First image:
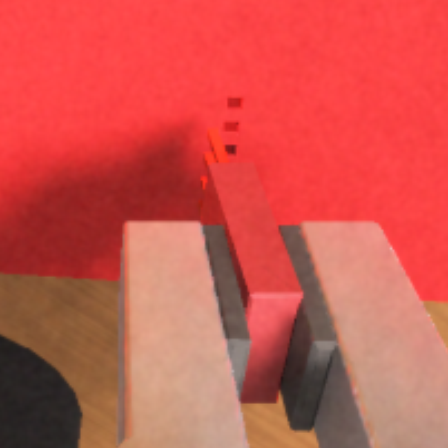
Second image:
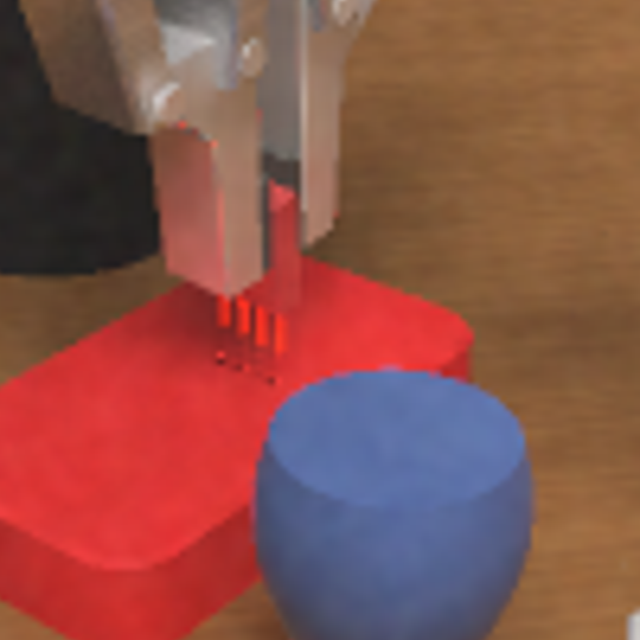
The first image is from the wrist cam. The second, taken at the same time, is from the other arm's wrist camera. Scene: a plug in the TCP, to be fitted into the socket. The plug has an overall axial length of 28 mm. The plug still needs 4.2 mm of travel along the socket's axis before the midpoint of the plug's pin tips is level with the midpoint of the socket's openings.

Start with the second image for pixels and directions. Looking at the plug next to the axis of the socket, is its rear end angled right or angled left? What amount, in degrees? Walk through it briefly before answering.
Tip at [253, 337]
10 mm back along its center line: [251, 284]
If it were straight, that would be at [253, 279]
The difference has a component of 2.5 px left
At about 6.76 px/mm, that's 2.5 / 6.76 = 0.4 mm
Its rear end leans asin(0.4 / 10) = 2° that way, so its tip points right
Final answer: Left, 2 deg

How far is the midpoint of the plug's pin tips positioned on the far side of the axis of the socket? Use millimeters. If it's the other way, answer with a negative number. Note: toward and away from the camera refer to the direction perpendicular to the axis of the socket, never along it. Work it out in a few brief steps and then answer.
The second image: tip at [253, 337], socket at [247, 370]
The first image: tip at [206, 168], socket at [229, 139]
Let g be the gap along the axis, d the offset away from the second image's camera, and s the offset to the right in the second image
s ≈ 0.9 mm
In the second image it looks 5.0 mm out along the axis: 0.86 g + 0.52 d = 5.0
In the first image it looks -2.7 mm across the axis (right is positive): -0.87 d - 0.49 s = -2.7
Solving: g = 4.2 mm, d = 2.6 mm
Final answer: 2.6

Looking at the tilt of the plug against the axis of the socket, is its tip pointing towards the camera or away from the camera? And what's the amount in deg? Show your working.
If it were straight, the plug would be seen about 60° from end-on
It's seen about 52° from end-on
Its rear end leans 60 - 52 = 8° towards the camera, so its tip points away from the camera
Final answer: Away, 8 deg
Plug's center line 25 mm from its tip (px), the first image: [257, 330]
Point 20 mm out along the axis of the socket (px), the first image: [242, 264]
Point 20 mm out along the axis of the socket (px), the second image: [247, 252]
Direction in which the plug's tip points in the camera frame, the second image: [0.04, 0.73, 0.68]
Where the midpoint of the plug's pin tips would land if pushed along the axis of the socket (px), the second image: [253, 361]
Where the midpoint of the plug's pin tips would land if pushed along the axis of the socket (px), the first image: [205, 145]

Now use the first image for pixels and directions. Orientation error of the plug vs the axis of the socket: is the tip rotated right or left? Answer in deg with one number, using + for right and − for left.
-8

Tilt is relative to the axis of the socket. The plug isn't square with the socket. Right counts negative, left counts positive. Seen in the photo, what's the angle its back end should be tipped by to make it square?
8°
